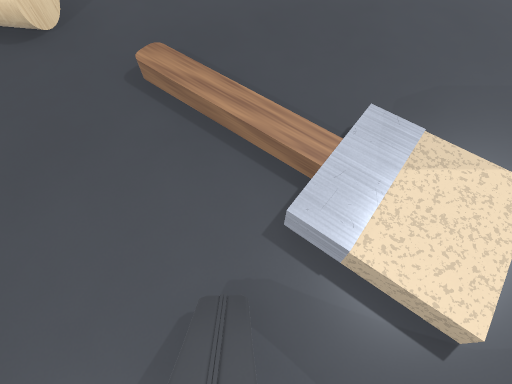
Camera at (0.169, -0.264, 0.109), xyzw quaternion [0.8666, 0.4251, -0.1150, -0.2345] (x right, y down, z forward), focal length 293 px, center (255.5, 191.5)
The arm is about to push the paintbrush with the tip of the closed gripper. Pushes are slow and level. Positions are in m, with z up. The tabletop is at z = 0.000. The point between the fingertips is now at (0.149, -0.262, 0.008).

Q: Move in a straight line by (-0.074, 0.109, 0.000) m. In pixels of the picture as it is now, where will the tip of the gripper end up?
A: (311, 59)

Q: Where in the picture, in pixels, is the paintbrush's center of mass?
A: (337, 164)

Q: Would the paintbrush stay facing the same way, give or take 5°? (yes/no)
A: no
